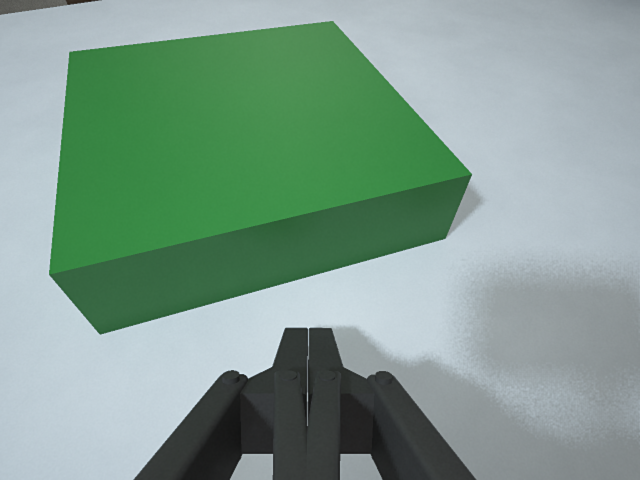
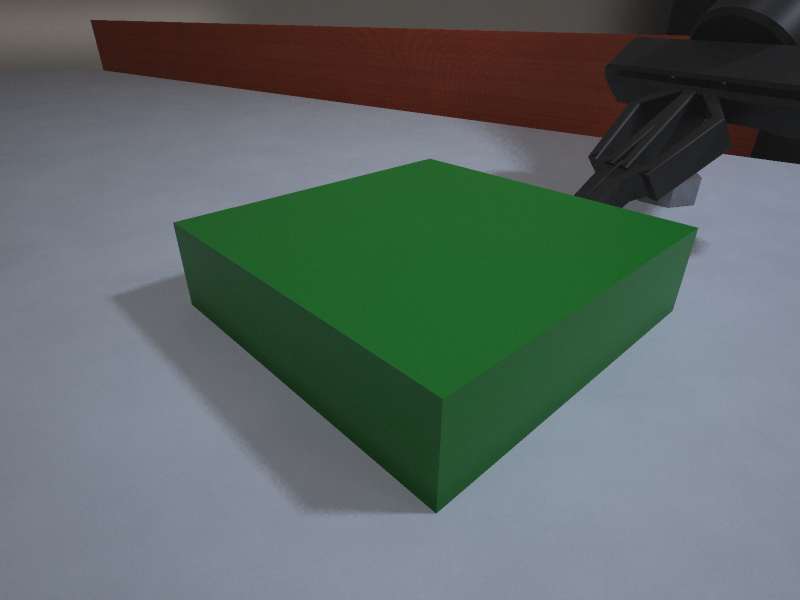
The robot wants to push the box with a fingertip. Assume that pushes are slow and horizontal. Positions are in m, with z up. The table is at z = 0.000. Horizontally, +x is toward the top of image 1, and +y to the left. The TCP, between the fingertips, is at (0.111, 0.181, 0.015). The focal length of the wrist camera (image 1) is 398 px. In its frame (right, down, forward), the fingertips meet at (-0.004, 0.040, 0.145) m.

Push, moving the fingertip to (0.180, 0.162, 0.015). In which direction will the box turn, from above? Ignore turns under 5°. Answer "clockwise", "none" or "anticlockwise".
anticlockwise

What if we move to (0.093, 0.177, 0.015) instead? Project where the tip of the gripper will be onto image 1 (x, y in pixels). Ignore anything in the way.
(320, 401)

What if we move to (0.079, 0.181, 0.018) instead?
(306, 444)
